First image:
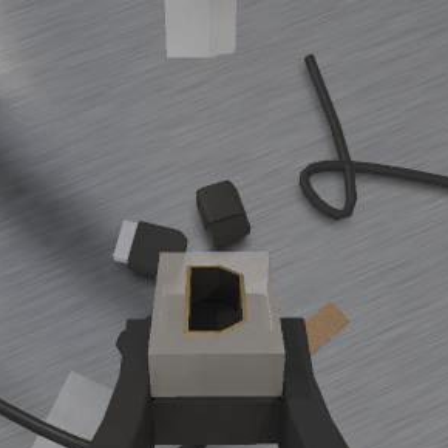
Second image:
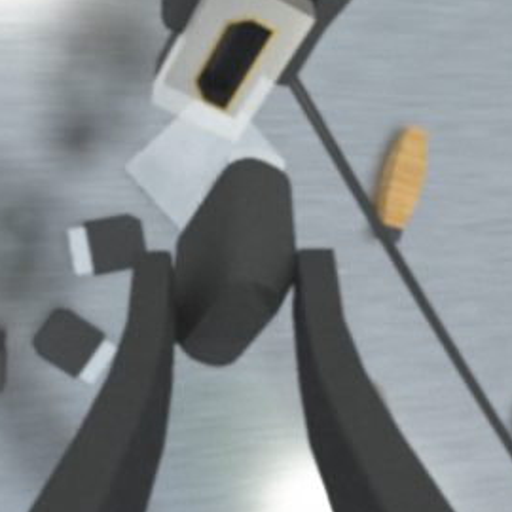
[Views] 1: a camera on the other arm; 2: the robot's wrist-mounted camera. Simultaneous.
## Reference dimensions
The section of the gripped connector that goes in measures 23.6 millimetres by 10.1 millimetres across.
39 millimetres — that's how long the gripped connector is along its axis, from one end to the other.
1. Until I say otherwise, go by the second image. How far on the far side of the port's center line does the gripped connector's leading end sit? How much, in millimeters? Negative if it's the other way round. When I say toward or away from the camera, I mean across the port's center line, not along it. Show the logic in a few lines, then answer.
The second image: tip at [231, 190], port at [230, 62]
The first image: tip at [201, 41], port at [215, 297]
Let g be the gap along the axis, d the offset away from the second image's camera, and s the offset to the right in the second image
s ≈ 0.0 mm
In the second image it looks 24.9 mm out along the axis: 0.47 g + 0.89 d = 24.9
In the first image it looks 40.7 mm out along the axis: 0.85 g + 0.46 d - 0.27 s = 40.7
Solving: g = 45.8 mm, d = 3.8 mm
Answer: 3.8
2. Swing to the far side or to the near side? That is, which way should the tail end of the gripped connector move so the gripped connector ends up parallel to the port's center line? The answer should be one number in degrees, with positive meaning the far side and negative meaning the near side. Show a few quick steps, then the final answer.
Tip at [231, 190]
30 mm back along its center line: [231, 290]
If it were straight, that would be at [232, 290]
The difference has a component of 0.1 px to the far side
At about 4.05 px/mm, that's 0.1 / 4.05 = 0.0 mm
Its tail end leans asin(0.0 / 30) = 0° that way
Answer: 0
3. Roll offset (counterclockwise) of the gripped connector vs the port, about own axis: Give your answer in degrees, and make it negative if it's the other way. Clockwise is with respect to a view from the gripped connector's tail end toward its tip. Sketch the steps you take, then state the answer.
Across its tip, its midline runs from [210, 180] to [252, 199]
Matched to the port, that would run from [210, 180] to [252, 199]
So it's rolled about 0°
Answer: 0
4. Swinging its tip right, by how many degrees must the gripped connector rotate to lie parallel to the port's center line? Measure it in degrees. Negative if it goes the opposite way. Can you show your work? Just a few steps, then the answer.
Tip at [231, 190]
30 mm back along its center line: [231, 290]
If it were straight, that would be at [232, 290]
The difference has a component of 1.8 px left
At about 5.56 px/mm, that's 1.8 / 5.56 = 0.3 mm
Its tail end leans asin(0.3 / 30) = 1° that way, so its tip points right
Answer: -1
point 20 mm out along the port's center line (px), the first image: [215, 202]
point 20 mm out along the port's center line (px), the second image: [230, 106]
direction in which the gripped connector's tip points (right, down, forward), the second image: [0.02, -0.72, 0.70]
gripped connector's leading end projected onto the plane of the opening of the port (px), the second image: [230, 78]
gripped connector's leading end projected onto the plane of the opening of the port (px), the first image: [205, 287]
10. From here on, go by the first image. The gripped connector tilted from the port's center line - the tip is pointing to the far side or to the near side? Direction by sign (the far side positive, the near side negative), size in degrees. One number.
0
